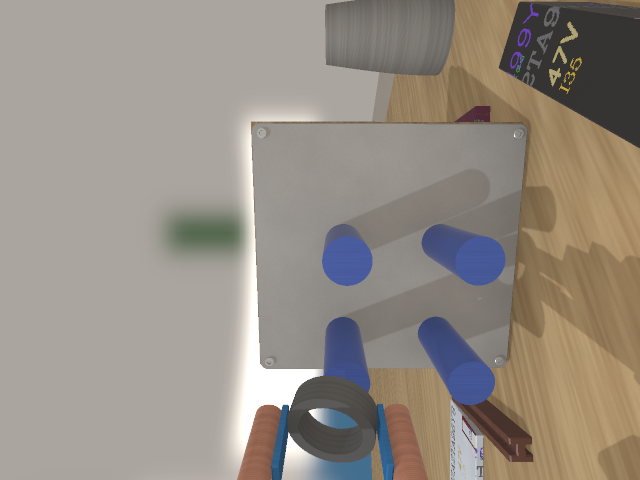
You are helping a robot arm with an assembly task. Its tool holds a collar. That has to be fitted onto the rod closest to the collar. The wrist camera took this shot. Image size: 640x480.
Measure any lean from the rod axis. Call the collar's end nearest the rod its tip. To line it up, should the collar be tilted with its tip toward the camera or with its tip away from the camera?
Tilt it 14° with its tip away from the camera.
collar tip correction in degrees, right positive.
-12
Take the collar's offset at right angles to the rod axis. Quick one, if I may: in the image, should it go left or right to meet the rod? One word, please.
right
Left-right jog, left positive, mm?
-4.8 mm
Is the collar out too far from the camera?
No
